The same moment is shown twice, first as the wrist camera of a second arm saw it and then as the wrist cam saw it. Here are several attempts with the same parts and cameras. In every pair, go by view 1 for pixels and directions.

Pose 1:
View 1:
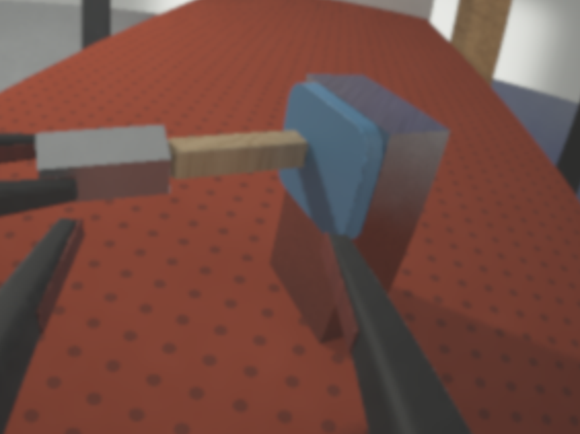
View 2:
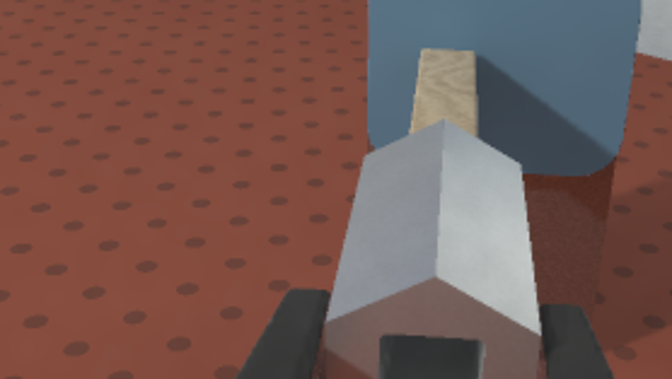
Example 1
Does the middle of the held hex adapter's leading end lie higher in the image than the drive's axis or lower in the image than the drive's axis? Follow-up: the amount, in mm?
0.0 mm

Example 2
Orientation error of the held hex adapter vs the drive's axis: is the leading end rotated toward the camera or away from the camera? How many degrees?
0°
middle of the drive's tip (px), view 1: (167, 159)

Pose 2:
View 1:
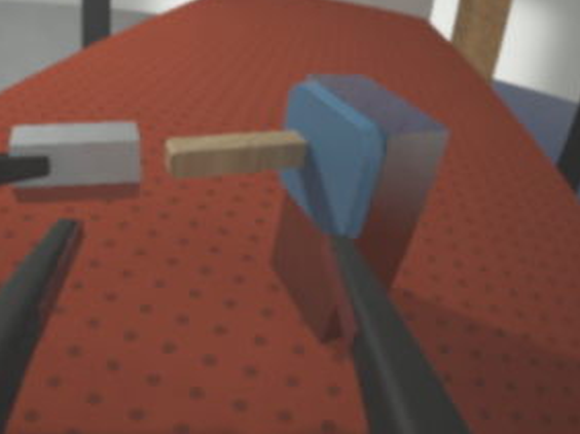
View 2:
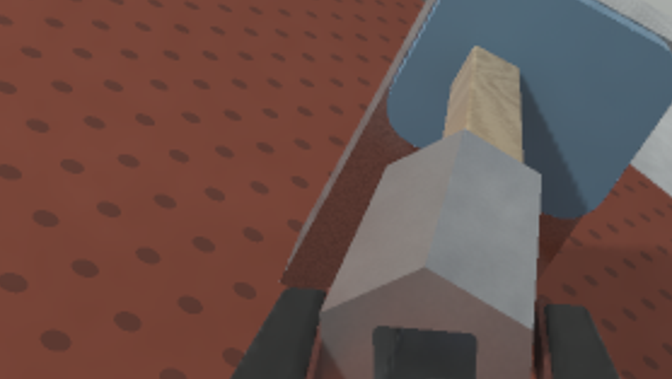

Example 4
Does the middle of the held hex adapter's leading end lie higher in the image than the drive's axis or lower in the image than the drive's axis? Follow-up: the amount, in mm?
higher, 0.6 mm

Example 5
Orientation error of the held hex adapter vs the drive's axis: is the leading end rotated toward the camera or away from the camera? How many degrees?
toward, 3°
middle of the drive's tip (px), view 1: (167, 159)

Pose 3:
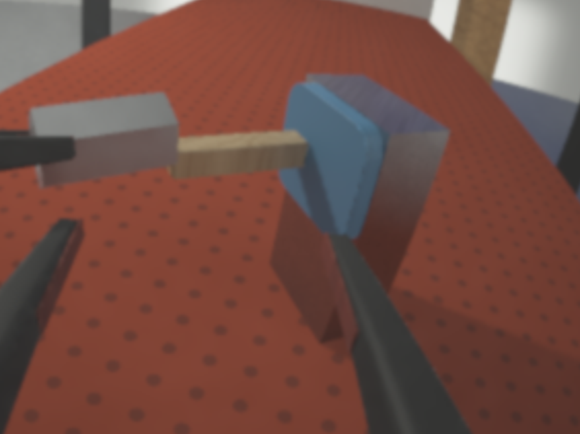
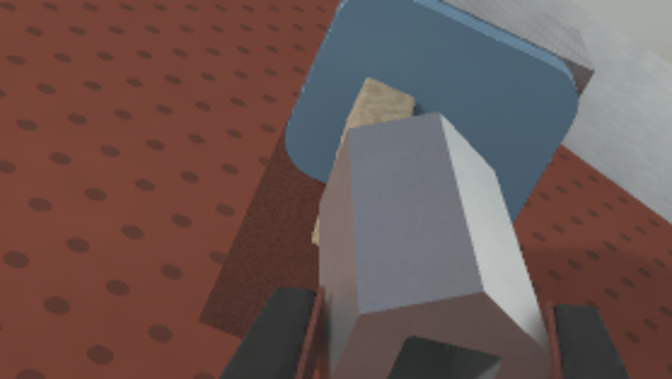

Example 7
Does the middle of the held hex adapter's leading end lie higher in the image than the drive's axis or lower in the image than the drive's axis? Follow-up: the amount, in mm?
higher, 11.1 mm

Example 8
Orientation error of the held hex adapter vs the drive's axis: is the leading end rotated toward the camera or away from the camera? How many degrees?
away, 8°
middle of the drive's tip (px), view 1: (167, 159)

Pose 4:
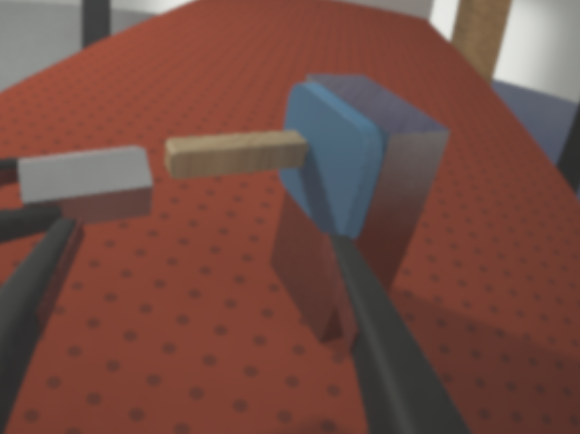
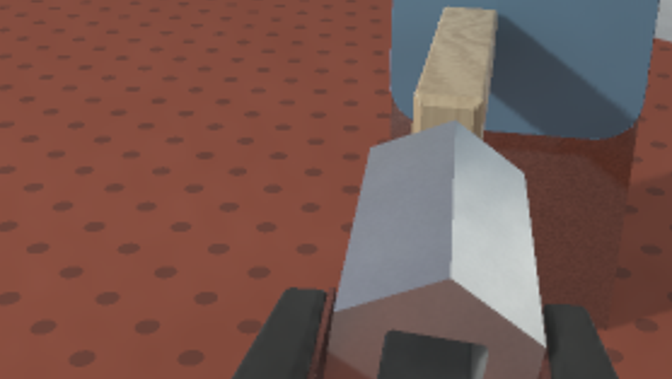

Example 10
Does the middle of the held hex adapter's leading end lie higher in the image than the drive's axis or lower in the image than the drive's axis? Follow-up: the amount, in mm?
lower, 7.4 mm

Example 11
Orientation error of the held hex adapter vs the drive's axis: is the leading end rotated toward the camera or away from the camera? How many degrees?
away, 3°
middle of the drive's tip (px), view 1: (167, 159)

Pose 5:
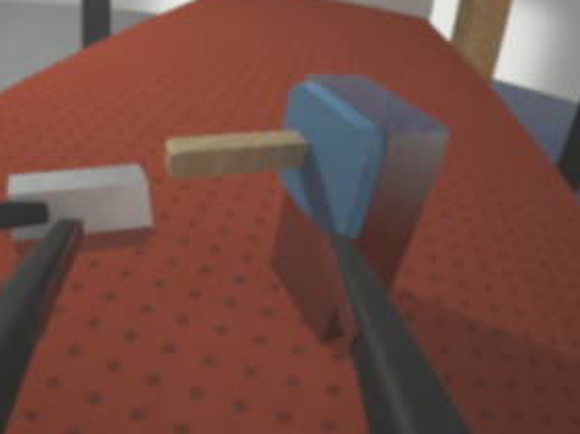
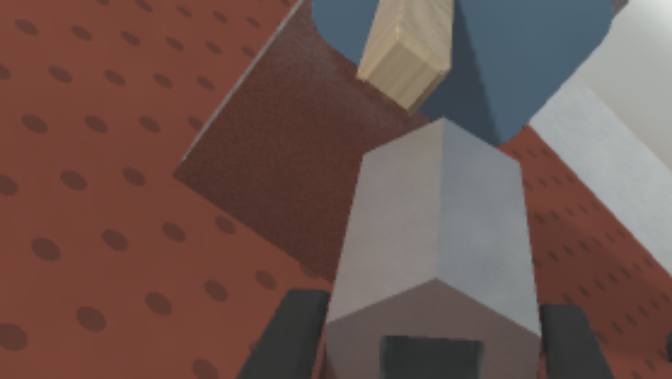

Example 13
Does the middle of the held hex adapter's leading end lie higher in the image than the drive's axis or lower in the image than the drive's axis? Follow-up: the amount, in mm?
lower, 16.7 mm

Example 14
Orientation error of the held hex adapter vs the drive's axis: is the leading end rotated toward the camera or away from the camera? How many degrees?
0°
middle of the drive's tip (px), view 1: (167, 159)
